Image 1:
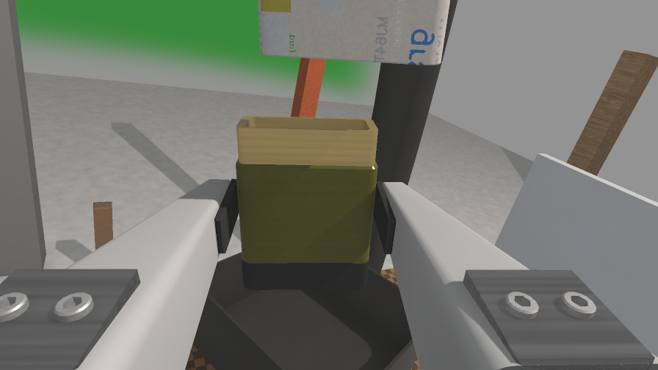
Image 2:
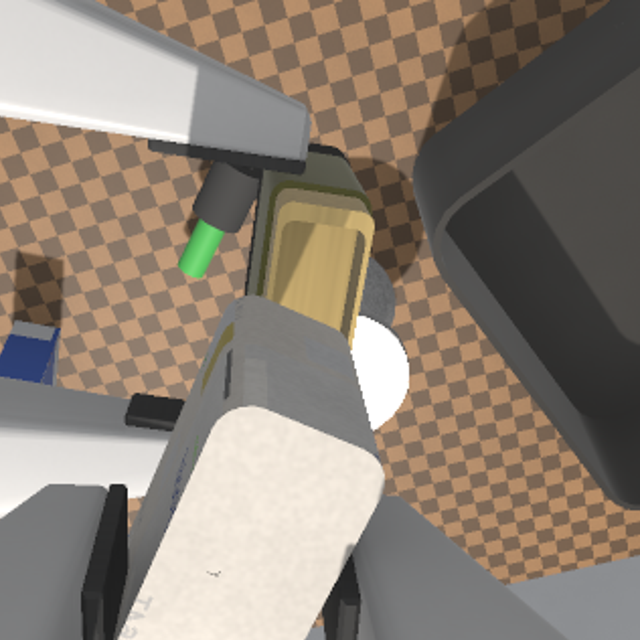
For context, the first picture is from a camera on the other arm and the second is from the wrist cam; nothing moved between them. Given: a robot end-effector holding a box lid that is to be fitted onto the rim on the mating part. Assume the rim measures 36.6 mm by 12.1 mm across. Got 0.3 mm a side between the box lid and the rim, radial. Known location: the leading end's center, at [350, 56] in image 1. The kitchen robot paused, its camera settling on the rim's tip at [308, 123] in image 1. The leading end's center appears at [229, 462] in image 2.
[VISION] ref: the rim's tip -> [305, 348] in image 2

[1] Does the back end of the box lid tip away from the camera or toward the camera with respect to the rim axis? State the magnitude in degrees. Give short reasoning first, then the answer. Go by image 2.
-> If it were straight, the box lid would be seen about 24° from end-on
It's seen about 24° from end-on
Its back end leans 24 - 24 = 0°
Answer: 0°
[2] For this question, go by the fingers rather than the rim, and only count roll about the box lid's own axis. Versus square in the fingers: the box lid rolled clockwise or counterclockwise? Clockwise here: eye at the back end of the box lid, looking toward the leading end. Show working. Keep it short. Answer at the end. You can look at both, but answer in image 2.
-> Across its leading end, its midline runs from [169, 438] to [288, 486]
Square in the fingers, that would run from [164, 460] to [293, 465]
So it's rolled about 21° clockwise
Answer: Clockwise
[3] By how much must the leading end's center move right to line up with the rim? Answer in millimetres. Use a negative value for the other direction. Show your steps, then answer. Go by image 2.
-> Leading end at [229, 462], rim at [305, 348]
Gap along the axis ≈ 18.2 mm
Pushed straight on, it lands at [231, 406]
Its miss has a component of 78.6 px left
Scale that way ≈ 7.55 px/mm
Offset = 78.6 / 7.55 = 10.4 mm
Answer: 10.4
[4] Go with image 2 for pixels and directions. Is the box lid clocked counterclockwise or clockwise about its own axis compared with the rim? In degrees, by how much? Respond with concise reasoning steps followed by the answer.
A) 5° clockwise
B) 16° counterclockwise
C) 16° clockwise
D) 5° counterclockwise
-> Across its leading end, its midline runs from [169, 438] to [288, 486]
Matched to the rim, that would run from [165, 454] to [293, 470]
So it's rolled about 16° clockwise
Answer: C
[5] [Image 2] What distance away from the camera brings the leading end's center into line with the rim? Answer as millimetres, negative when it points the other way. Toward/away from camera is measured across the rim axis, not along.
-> -7.5
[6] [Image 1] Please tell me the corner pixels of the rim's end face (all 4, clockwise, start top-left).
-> [242, 115], [372, 119], [379, 131], [235, 127]
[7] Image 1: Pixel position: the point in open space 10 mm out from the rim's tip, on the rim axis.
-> [308, 85]
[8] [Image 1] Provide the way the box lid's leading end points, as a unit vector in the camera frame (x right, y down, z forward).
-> [-0.03, 0.90, 0.43]
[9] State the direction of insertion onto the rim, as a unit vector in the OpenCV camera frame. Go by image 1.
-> [-0.04, 0.91, 0.41]
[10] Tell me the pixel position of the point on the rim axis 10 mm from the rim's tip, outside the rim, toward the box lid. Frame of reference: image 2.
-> [310, 374]
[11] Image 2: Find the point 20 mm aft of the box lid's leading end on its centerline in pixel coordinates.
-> [225, 542]
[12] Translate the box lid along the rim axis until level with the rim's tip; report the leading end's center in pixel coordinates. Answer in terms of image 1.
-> [345, 133]
